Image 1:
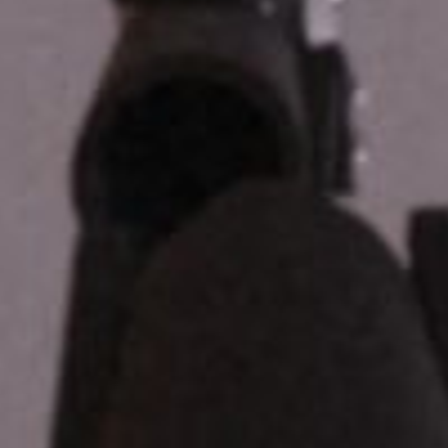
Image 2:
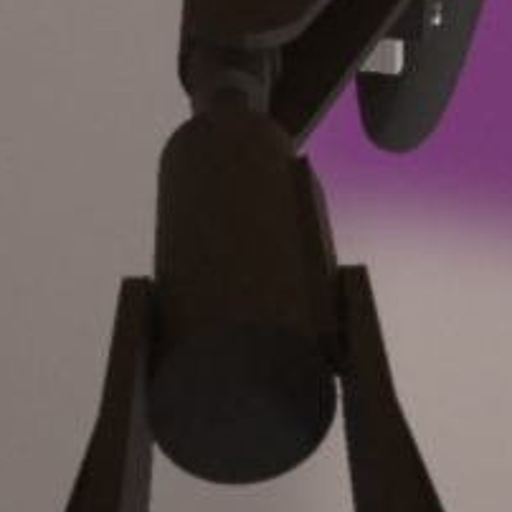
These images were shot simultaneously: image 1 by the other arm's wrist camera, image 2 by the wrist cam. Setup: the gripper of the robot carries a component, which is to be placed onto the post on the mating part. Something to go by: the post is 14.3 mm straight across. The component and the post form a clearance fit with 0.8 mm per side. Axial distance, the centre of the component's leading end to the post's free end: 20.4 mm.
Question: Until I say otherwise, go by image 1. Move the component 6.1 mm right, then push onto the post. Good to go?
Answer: Yes. It's already straight, so go ahead.
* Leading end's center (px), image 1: (189, 176)
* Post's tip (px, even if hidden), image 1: (268, 241)
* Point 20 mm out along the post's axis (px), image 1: (264, 174)
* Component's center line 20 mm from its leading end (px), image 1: (195, 130)
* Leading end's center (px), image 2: (228, 169)
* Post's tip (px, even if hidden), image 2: (230, 134)
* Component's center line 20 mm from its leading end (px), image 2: (233, 257)
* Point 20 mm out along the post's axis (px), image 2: (230, 206)
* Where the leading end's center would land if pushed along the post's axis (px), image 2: (228, 98)
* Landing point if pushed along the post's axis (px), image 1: (183, 245)
